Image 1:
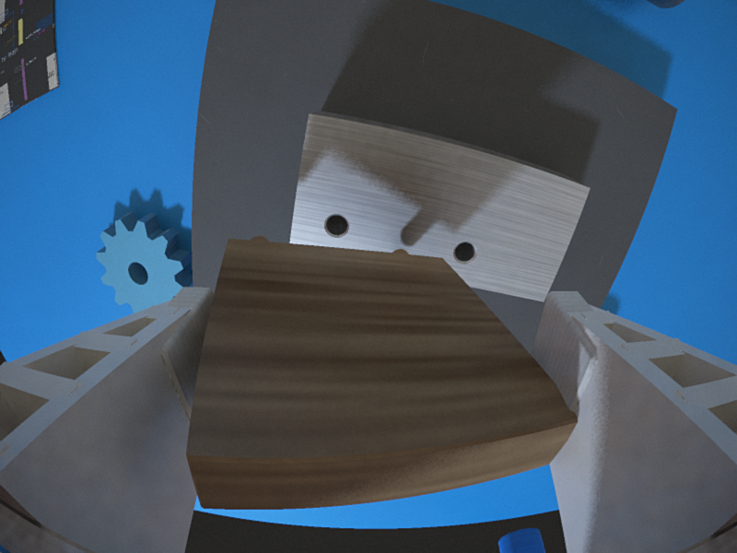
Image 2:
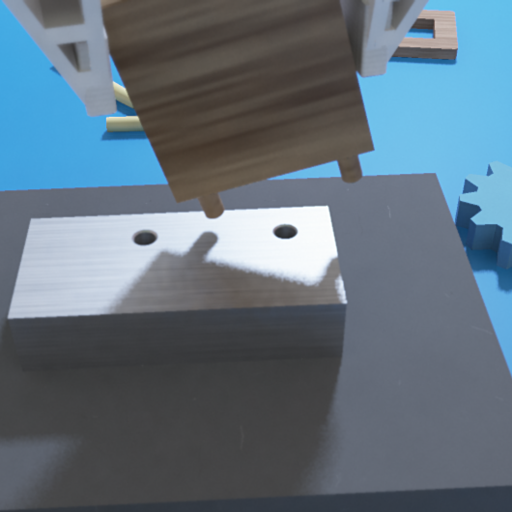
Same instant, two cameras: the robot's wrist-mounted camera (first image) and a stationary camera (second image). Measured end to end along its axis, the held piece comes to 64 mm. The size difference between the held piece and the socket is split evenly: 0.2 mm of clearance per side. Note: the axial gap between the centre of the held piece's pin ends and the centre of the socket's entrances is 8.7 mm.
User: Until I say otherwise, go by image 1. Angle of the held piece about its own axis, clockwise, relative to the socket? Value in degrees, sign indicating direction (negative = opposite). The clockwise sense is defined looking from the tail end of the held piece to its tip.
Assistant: 0
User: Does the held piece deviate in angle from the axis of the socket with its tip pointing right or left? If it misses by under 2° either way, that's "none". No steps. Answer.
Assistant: Left
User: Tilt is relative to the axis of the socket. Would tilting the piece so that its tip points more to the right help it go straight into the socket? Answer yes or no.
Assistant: yes
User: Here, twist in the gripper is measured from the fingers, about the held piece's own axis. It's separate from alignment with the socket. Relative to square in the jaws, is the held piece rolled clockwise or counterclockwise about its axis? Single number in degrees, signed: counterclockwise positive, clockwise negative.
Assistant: -12
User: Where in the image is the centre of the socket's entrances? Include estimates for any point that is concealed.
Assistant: [402, 239]
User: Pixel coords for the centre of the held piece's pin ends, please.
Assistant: [331, 251]
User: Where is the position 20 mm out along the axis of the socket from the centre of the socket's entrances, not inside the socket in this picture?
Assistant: [406, 272]
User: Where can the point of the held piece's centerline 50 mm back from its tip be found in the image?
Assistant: [385, 394]
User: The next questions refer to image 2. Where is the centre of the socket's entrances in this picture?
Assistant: [215, 234]
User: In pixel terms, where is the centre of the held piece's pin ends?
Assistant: [283, 196]
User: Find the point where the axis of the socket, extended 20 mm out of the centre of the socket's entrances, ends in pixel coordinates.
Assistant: [211, 170]
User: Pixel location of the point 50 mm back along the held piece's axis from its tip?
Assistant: [224, 24]
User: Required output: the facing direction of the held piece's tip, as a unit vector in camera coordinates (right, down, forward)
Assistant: [0.29, 0.69, 0.66]
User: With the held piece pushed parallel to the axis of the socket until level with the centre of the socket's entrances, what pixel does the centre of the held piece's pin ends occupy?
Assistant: [282, 222]
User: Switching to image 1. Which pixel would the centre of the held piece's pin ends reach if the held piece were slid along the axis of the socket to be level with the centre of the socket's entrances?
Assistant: [335, 238]
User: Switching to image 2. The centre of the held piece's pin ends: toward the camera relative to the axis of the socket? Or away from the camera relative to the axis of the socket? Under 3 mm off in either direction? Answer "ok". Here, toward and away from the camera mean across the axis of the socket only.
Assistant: Away
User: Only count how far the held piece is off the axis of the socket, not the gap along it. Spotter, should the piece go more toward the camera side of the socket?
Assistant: Yes
